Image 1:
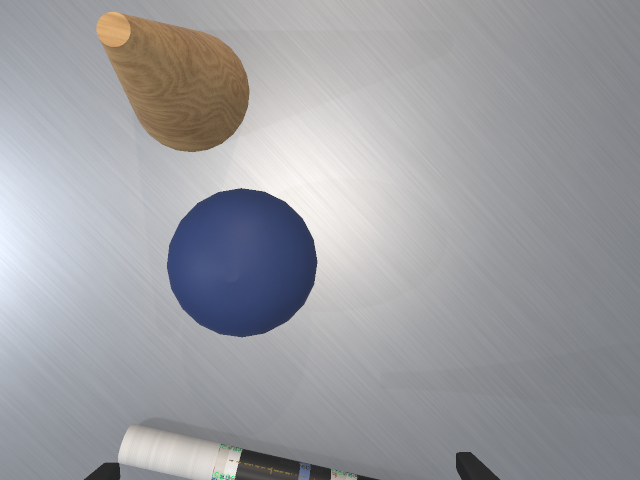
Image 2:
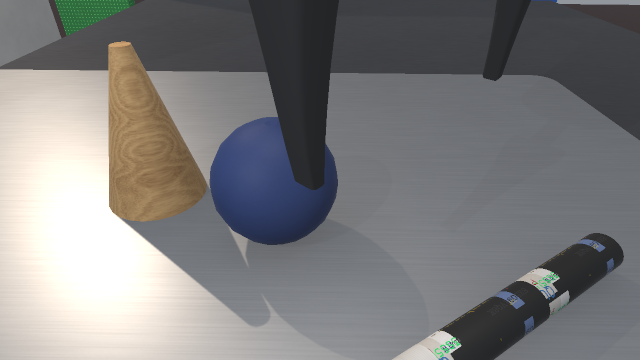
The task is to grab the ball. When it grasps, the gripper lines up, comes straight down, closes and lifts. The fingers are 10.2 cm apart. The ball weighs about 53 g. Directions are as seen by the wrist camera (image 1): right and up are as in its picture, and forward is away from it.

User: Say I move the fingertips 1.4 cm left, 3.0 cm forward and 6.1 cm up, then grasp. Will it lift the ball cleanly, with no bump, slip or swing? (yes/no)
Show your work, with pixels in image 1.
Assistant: Open fingertips: [115, 264] and [394, 257]
Their height above the table: 3.4 cm
Way in: clear.
The fingers overlap it by 2.2 cm from their tips.
Width at the pads: 5.3 cm
Once gripped, the pads press on it about 10° from head-on.
Weight: about 53 g
Center of mass: [243, 262], 0.1 cm horizontally from the middle of where it's gripped
The pads can hold that.
Answer: yes

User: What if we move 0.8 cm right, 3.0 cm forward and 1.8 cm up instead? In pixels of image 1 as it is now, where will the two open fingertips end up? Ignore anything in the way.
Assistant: [175, 382] and [454, 375]

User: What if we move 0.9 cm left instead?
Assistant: [90, 470] and [426, 460]
